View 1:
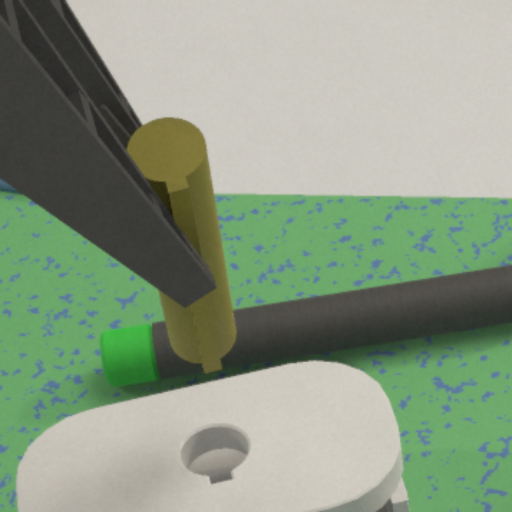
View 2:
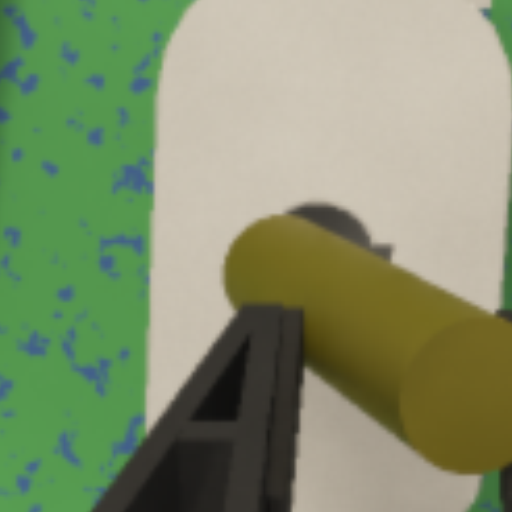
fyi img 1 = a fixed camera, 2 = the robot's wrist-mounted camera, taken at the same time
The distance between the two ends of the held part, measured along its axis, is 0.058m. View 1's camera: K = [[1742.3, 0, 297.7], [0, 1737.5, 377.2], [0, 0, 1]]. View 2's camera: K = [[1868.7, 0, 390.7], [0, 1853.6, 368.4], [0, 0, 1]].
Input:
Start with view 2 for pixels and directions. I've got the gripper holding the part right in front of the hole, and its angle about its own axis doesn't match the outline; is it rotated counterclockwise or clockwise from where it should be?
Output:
It's rotated 3° counterclockwise from where it should be.
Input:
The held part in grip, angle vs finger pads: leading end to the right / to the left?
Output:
left
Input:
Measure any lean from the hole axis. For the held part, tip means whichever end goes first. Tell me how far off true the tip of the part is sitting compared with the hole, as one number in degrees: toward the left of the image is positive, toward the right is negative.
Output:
19°
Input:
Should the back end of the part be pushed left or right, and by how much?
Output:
Left, 19°
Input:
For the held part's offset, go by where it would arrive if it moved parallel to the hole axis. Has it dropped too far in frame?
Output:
No
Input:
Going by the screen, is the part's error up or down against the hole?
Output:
The error is up on the screen.
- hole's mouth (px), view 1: (214, 449)
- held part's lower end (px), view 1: (202, 334)
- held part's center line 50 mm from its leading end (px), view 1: (172, 178)
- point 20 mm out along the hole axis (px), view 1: (196, 375)
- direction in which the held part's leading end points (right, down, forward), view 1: [0.05, 0.49, 0.87]
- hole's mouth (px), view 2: (318, 260)
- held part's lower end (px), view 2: (280, 273)
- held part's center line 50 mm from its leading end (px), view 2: (441, 374)
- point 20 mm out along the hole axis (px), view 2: (309, 289)
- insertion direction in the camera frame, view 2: [0.01, -0.22, 0.98]
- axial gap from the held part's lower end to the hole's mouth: 27.1 mm
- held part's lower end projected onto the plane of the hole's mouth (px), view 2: (295, 235)
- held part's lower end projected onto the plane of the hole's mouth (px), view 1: (225, 436)
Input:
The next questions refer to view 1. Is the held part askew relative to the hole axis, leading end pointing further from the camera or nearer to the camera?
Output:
further
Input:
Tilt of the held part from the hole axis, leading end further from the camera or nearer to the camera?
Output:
further
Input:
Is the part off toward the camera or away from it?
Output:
away
